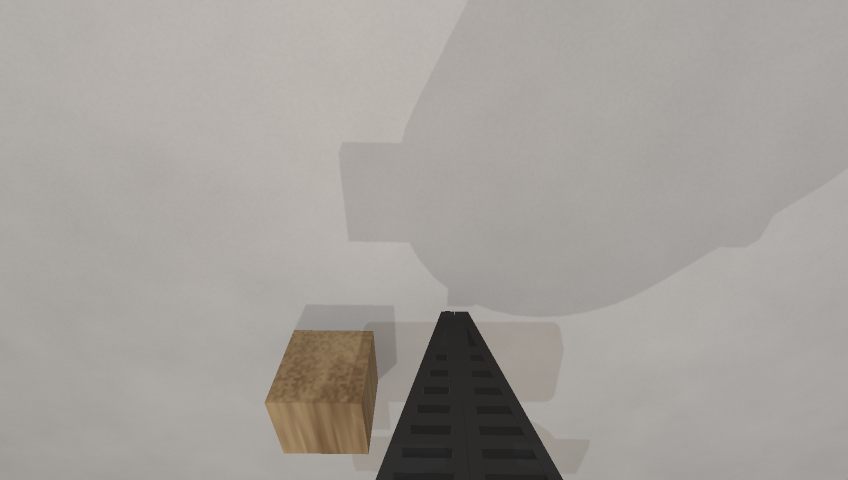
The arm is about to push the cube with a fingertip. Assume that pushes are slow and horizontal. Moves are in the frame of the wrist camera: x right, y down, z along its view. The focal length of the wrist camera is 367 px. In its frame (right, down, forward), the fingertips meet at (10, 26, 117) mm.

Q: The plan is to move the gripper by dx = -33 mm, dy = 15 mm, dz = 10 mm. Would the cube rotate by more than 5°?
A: Yes.
